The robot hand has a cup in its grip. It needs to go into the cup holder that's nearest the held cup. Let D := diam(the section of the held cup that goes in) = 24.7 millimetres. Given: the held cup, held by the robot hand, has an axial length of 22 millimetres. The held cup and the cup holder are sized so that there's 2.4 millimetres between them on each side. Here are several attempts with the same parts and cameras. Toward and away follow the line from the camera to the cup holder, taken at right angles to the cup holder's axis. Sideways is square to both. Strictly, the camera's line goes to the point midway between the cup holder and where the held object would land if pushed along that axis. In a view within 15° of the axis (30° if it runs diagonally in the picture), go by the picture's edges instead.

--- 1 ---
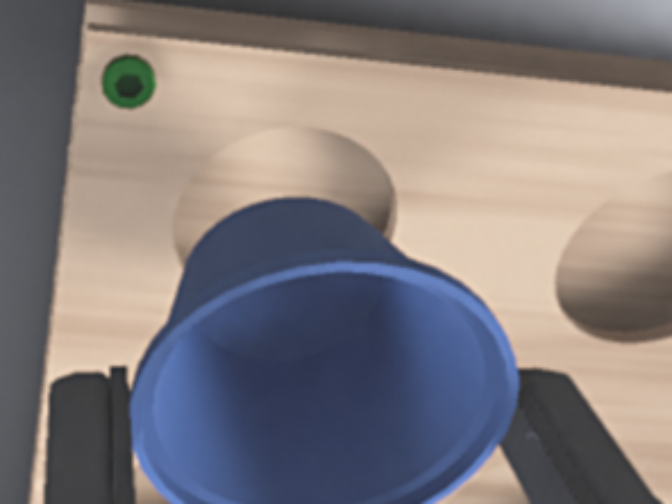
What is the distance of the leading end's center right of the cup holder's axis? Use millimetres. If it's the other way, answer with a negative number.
-2
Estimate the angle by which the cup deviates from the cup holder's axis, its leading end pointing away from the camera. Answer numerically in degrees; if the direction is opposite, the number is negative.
0
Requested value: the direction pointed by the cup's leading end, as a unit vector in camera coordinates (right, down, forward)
[-0.02, -0.54, 0.84]

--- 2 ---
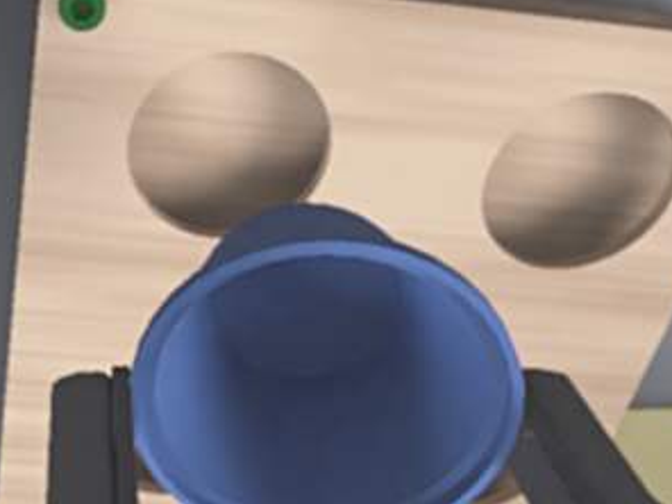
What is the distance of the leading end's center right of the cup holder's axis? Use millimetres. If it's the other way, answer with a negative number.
+3
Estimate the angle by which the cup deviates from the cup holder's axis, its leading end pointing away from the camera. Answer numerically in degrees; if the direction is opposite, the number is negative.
+4
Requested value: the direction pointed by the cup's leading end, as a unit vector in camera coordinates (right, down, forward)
[0.10, -0.44, 0.89]

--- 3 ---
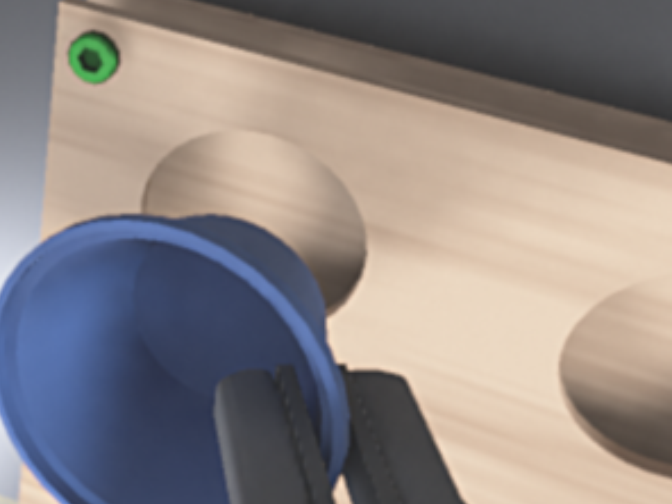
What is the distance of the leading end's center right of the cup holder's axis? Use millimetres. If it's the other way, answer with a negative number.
+2
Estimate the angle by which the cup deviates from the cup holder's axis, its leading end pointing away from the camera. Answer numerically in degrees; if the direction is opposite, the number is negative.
+8
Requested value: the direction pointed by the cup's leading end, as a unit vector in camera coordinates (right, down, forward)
[0.43, -0.31, 0.84]

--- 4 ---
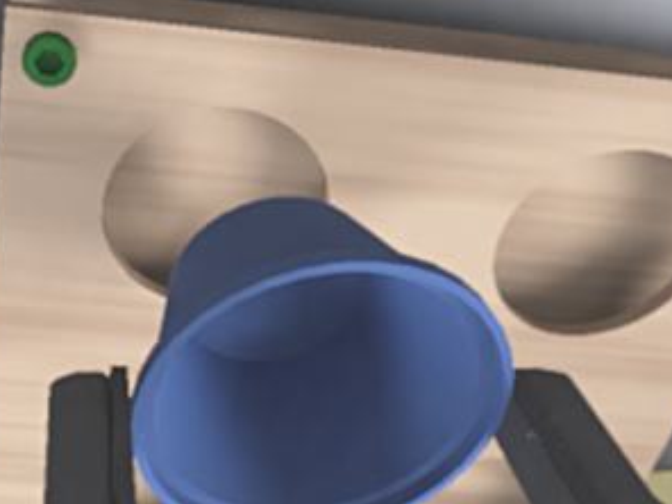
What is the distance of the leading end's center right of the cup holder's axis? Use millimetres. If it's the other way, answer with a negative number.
+4
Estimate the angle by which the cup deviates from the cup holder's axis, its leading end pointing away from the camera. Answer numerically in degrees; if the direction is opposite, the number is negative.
-4
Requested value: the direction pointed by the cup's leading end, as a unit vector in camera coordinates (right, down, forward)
[-0.09, -0.54, 0.84]
